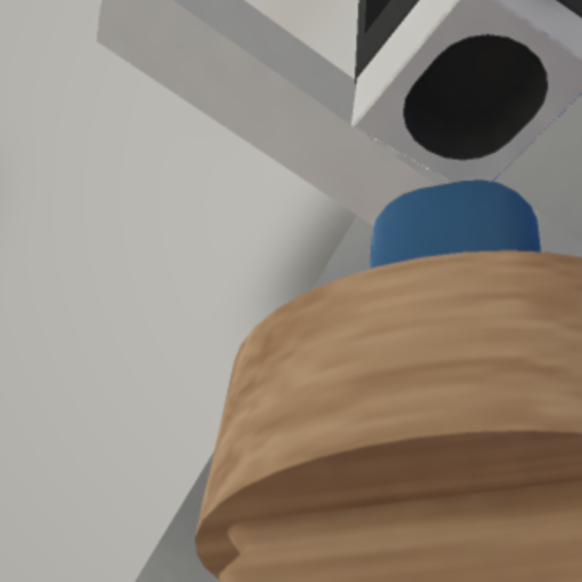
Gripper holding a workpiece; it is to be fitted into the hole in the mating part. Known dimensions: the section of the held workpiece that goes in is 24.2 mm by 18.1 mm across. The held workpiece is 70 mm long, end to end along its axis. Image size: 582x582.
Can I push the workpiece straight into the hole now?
No. Twist the workpiece 41 degrees anticlockwise, as seen from its back end. Move the workpiece 4 mm to the right and 5 mm nearer to the camera. Then slide it straight in.
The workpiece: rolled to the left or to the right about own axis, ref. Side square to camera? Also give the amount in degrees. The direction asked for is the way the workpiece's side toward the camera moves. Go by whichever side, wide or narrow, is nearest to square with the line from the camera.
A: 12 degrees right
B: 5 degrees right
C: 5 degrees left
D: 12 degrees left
D
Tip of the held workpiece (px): (454, 228)
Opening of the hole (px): (474, 100)
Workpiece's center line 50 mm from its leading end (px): (459, 556)
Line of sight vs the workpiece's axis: 43 degrees
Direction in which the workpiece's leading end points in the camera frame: [0.00, -0.66, 0.75]
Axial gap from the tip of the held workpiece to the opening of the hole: 25 mm
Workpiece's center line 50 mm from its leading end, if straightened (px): (459, 556)
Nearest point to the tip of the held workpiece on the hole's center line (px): (479, 201)
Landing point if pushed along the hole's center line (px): (453, 126)
